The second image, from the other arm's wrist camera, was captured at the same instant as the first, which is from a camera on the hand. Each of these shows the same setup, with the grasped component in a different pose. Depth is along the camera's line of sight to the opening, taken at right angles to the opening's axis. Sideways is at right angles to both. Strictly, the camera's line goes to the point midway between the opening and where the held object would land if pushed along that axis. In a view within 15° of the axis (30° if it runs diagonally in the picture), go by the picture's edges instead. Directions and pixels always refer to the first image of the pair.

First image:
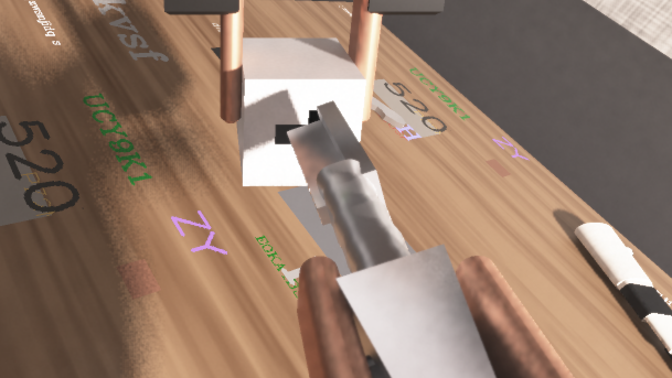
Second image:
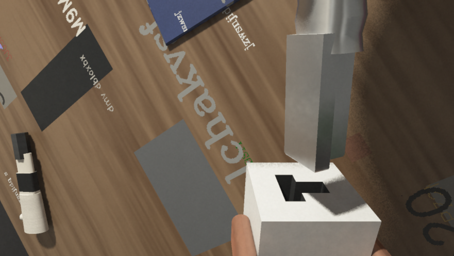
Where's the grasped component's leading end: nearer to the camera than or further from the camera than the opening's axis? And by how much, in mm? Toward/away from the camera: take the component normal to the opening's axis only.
5.5 mm nearer

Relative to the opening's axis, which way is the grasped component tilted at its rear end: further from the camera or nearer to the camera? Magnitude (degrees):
5° further

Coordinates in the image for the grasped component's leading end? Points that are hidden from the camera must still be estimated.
(314, 130)

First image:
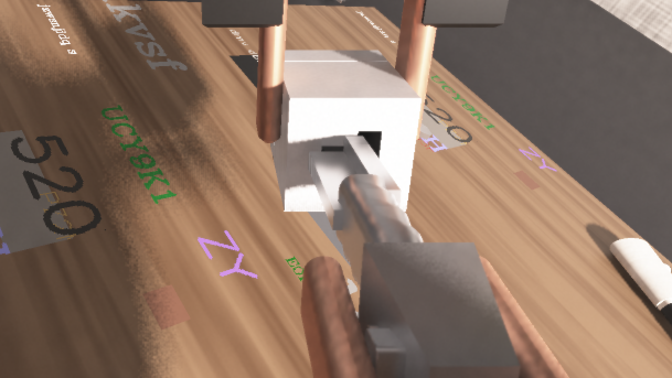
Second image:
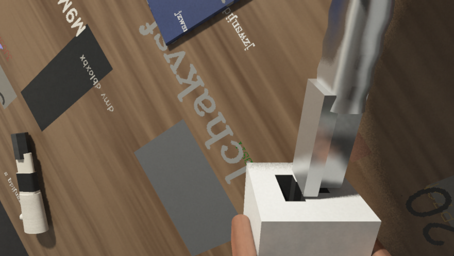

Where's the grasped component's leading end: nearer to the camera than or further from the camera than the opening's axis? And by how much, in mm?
1.4 mm nearer

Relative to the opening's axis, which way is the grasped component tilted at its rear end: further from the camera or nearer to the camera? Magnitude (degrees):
5° nearer

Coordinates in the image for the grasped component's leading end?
(334, 159)

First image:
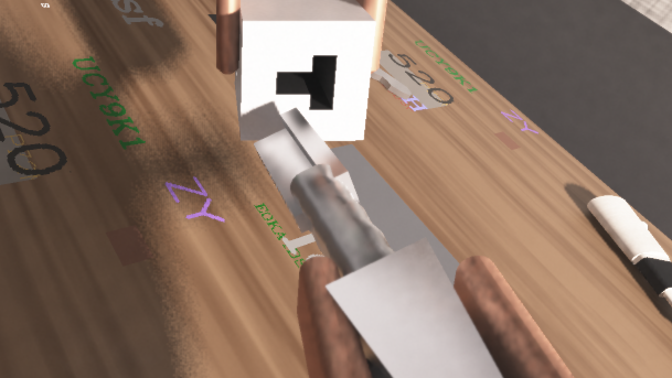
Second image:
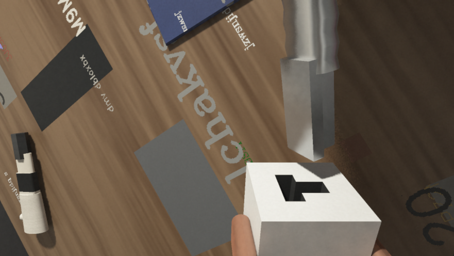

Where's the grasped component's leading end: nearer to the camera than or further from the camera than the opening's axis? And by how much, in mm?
6.3 mm further

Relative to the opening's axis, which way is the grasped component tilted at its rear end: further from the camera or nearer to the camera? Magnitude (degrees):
4° further

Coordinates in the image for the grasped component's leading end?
(280, 138)
